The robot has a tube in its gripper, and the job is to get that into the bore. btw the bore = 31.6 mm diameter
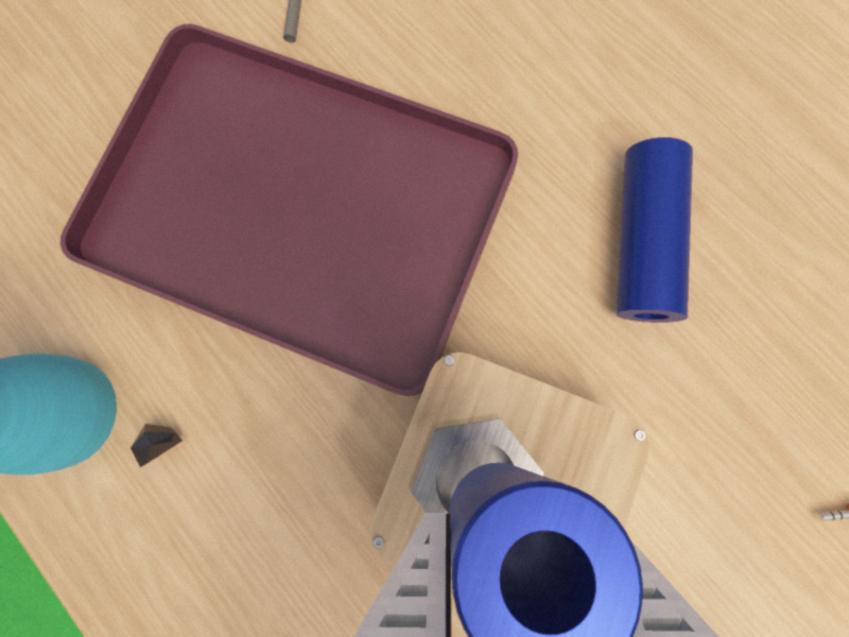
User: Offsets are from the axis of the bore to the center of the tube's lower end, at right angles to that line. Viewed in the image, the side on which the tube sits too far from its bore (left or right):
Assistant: Right

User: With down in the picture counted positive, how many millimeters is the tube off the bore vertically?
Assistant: 3.0 mm

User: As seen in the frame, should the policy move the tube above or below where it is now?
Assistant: Above

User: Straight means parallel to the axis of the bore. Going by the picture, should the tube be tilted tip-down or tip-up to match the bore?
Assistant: tip-up

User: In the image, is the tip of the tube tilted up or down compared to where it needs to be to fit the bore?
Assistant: down

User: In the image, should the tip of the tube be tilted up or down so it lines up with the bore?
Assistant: up
